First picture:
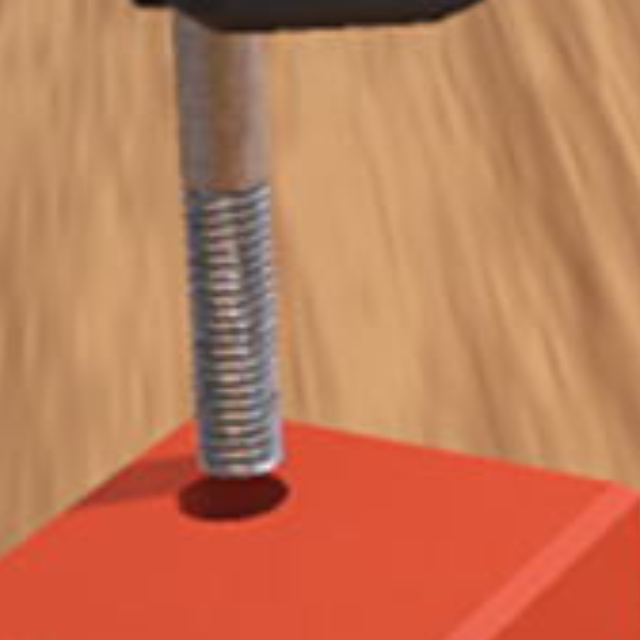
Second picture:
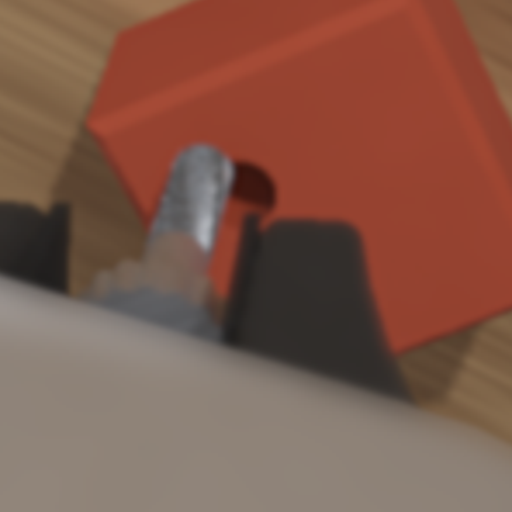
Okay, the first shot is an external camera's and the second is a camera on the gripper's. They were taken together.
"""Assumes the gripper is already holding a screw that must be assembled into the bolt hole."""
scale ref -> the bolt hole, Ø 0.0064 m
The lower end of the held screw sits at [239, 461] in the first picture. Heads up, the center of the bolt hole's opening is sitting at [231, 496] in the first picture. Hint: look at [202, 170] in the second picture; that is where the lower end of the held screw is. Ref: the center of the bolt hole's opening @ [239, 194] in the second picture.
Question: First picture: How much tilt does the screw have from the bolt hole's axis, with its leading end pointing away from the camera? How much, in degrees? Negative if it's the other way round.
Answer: -3
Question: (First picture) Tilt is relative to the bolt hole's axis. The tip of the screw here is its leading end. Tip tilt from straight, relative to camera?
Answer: 3° toward the camera.
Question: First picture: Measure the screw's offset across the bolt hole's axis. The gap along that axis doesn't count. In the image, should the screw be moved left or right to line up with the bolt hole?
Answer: Left
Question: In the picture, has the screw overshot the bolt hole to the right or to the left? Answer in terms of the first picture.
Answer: It has overshot to the right.
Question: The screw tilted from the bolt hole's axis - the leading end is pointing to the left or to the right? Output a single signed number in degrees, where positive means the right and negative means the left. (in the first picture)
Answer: -2
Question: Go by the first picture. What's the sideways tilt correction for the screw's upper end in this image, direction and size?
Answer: Left, 2°
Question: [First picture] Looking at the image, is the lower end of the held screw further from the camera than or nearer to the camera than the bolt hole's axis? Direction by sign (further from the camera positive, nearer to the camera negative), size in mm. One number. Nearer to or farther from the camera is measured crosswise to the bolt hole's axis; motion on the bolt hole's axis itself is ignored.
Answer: 3.8
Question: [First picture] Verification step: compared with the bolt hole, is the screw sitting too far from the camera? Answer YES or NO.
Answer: YES
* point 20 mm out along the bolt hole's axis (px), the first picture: [199, 170]
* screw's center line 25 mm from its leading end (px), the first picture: [216, 47]
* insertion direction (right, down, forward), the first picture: [0.02, 0.93, 0.38]
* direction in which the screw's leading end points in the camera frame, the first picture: [-0.01, 0.94, 0.33]
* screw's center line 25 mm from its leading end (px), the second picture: [162, 308]
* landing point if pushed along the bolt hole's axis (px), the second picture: [202, 168]
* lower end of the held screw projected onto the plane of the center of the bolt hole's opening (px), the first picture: [240, 465]
